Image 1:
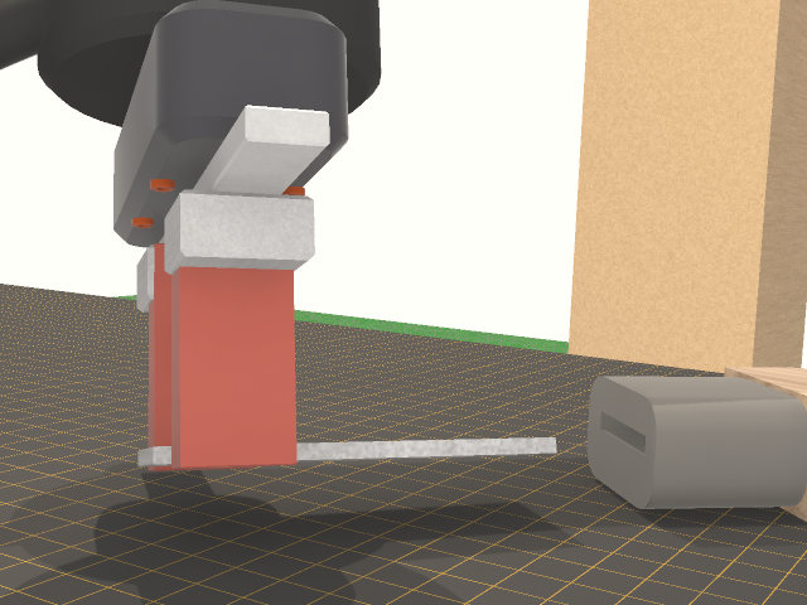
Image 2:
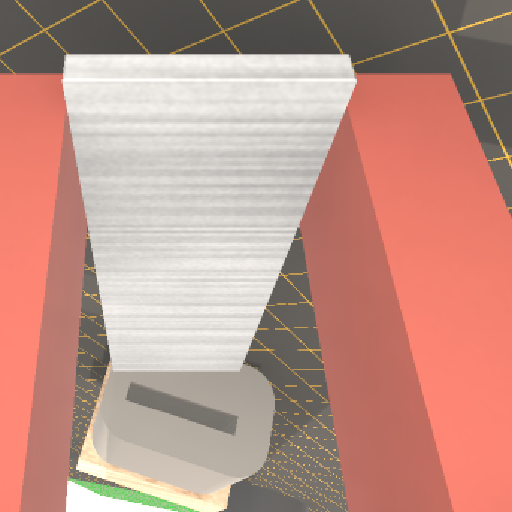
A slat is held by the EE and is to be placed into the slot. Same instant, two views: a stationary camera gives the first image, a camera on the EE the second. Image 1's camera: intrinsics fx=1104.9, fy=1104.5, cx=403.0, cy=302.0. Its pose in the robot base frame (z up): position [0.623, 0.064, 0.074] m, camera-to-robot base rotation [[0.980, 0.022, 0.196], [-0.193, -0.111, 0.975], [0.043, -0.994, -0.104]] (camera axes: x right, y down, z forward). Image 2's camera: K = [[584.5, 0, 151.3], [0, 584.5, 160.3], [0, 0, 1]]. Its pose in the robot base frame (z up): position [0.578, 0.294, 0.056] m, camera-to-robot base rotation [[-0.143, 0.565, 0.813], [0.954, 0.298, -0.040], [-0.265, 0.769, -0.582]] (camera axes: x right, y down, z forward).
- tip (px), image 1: (530, 447)
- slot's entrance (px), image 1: (621, 432)
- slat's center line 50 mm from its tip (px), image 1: (323, 452)
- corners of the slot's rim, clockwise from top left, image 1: (601, 411), (645, 436), (644, 455), (600, 428)
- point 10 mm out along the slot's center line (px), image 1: (583, 432)
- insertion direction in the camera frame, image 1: [0.98, 0.02, 0.20]
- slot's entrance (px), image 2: (182, 408)
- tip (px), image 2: (176, 362)
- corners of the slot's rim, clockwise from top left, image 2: (130, 381), (238, 416), (234, 435), (125, 399)
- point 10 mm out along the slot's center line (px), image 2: (190, 398)
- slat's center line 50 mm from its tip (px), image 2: (187, 255)
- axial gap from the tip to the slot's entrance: 2.55 cm
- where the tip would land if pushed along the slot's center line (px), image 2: (158, 391)
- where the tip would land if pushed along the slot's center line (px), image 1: (632, 446)
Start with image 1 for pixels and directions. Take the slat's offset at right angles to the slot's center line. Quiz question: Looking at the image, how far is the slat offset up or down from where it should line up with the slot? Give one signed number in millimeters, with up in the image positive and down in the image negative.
-3.4 mm
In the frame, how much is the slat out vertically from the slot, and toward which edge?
3.4 mm, toward the bottom edge
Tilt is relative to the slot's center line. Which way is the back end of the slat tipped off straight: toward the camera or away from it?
The back end is tipped toward the camera.
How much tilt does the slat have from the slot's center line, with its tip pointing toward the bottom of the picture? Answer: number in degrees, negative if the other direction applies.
-1
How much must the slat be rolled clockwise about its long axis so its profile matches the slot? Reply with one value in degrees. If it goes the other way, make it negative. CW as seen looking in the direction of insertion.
+15
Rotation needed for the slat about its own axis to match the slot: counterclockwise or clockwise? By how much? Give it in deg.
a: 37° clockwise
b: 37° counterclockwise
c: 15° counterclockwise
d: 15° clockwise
d
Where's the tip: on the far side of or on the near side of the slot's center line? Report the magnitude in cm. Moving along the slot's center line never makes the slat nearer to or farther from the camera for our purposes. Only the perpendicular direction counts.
near side, 0.61 cm
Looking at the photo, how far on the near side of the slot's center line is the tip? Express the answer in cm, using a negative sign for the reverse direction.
+0.61
